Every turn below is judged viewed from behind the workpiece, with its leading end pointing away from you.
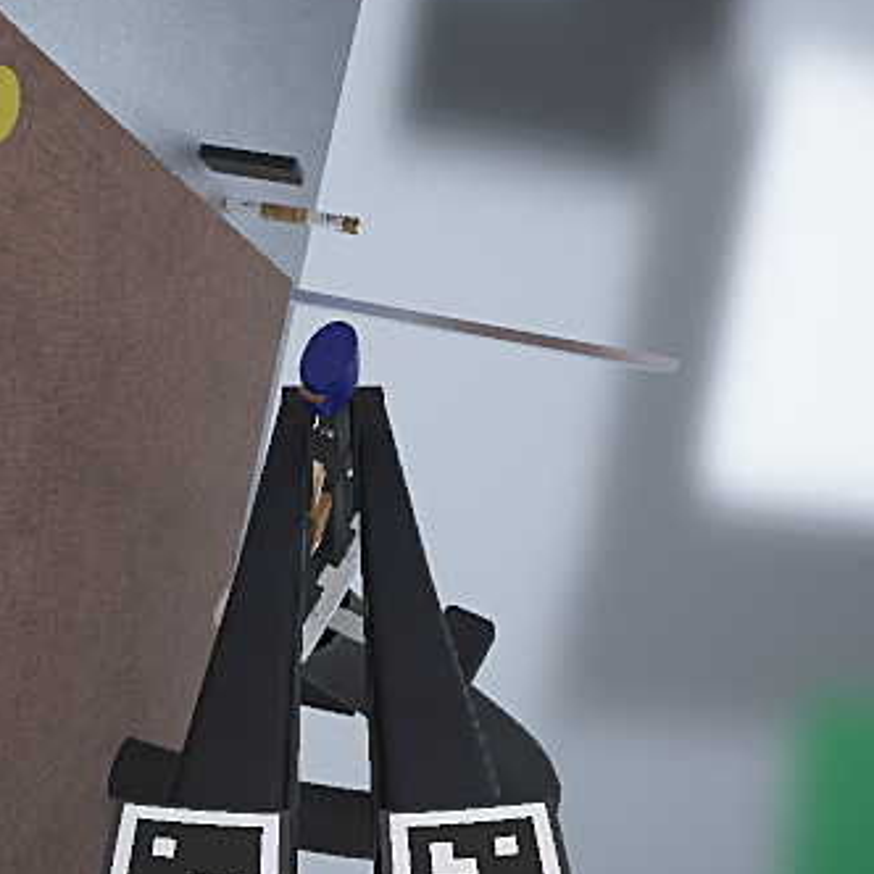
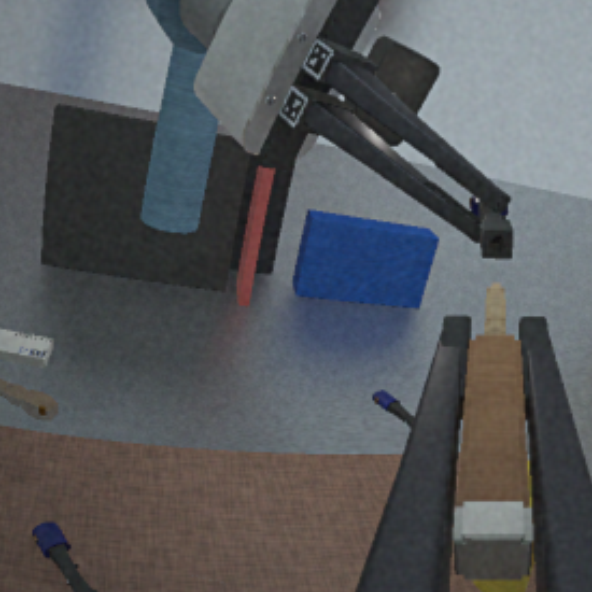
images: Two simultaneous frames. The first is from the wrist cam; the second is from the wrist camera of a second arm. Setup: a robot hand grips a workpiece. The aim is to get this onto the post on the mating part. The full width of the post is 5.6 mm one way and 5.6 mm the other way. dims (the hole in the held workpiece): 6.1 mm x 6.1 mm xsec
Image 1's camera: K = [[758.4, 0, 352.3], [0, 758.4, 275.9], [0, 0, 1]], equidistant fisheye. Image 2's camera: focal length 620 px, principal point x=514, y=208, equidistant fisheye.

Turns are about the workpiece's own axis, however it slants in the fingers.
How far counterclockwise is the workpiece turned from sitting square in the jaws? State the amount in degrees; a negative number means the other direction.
-27.4
